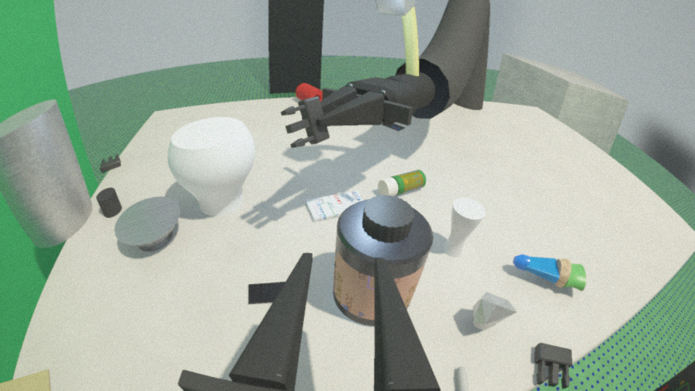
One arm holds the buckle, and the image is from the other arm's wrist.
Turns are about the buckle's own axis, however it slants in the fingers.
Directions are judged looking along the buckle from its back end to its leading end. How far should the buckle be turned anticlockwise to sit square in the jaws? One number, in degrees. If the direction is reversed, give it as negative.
21
